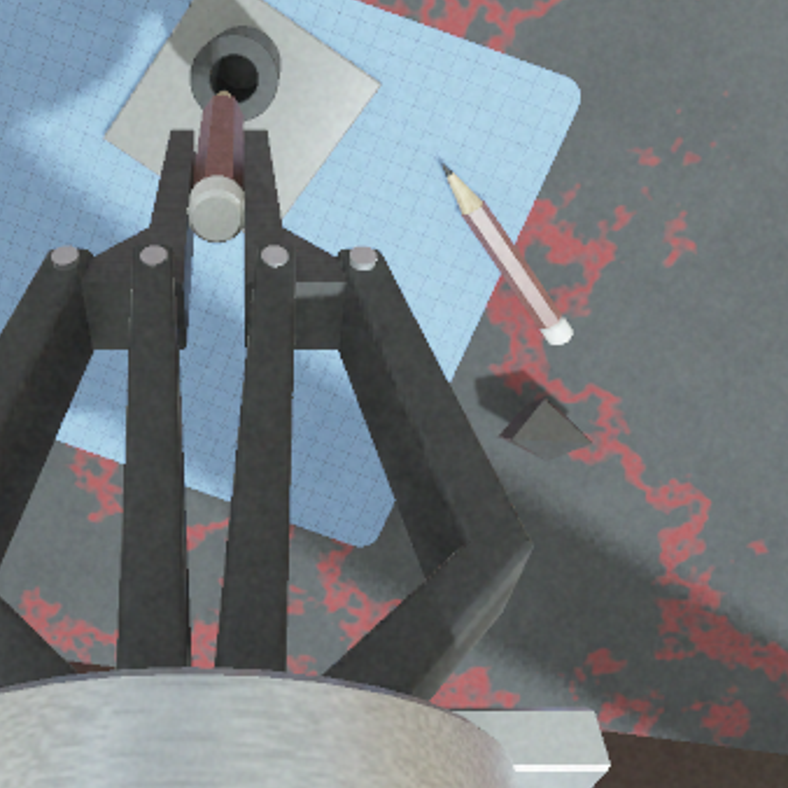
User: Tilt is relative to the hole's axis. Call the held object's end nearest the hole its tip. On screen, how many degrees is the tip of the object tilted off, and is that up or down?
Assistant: 7.2°, up
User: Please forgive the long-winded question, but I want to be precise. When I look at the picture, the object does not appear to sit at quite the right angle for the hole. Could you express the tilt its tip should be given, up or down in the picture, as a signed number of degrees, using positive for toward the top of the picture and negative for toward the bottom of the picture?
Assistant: -7.2°
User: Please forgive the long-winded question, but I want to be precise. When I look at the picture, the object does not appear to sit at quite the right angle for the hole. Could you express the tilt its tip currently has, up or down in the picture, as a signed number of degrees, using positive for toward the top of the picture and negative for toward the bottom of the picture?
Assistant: +7.2°
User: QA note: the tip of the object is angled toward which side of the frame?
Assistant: Left
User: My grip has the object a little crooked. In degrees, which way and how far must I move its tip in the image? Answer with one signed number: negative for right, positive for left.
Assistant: -4.0°
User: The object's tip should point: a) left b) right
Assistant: b
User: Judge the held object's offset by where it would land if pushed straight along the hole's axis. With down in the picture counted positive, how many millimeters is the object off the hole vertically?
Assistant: -1.2 mm
